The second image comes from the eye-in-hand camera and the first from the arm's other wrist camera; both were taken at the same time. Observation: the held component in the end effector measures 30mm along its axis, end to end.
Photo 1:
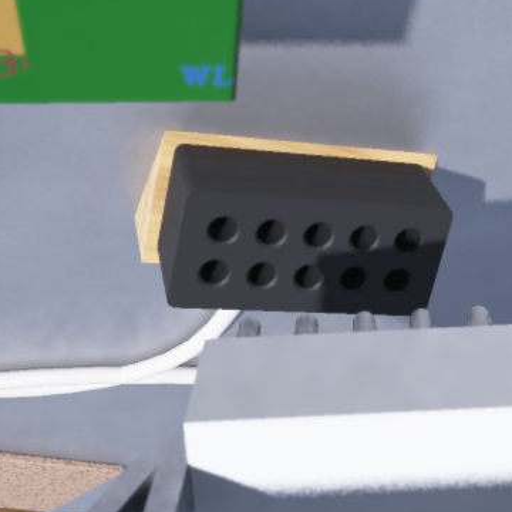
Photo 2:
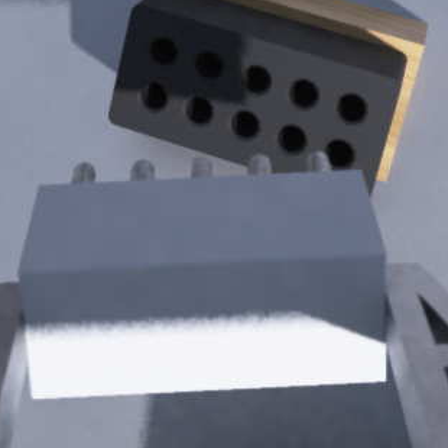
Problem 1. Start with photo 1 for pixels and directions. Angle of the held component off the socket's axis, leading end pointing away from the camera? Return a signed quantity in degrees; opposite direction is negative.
12

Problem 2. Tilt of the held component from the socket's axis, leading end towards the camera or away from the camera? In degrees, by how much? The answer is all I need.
away, 12°

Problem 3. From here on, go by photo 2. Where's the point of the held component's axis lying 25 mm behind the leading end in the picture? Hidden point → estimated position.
(205, 304)

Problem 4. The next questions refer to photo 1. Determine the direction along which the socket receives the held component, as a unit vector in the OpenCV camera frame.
[-0.28, -0.40, 0.87]

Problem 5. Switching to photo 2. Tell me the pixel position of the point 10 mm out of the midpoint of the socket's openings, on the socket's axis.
(236, 122)

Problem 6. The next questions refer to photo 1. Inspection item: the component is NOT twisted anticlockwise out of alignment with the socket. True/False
False

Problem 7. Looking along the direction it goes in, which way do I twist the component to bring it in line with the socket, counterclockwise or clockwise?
Twist it 15° clockwise.

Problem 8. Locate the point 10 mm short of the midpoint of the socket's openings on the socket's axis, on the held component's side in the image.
(328, 291)

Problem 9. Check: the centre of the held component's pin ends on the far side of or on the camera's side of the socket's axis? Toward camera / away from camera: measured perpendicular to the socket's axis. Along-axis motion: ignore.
camera's side

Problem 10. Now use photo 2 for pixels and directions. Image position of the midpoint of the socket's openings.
(249, 102)

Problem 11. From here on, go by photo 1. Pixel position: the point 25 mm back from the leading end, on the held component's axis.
(368, 455)

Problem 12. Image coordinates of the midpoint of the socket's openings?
(313, 257)

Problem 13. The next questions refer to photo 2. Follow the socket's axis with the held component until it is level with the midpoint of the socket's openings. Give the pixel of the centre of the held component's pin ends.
(245, 123)

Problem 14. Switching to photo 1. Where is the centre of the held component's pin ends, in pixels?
(365, 347)

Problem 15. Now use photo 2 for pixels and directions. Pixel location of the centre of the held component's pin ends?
(202, 193)

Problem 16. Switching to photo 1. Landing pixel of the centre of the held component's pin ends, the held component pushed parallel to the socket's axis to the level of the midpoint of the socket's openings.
(317, 238)

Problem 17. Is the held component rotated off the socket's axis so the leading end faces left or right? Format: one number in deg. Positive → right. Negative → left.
11
